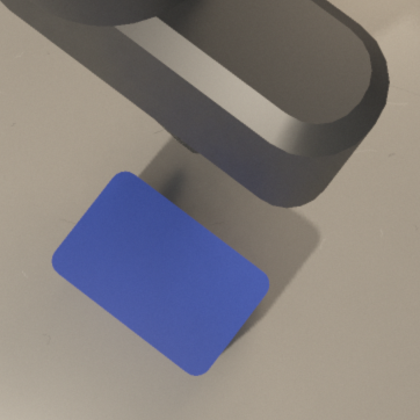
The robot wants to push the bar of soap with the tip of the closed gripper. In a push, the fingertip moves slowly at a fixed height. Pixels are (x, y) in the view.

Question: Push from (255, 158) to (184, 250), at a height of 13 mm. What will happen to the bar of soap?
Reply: It slides along with almost no turn.
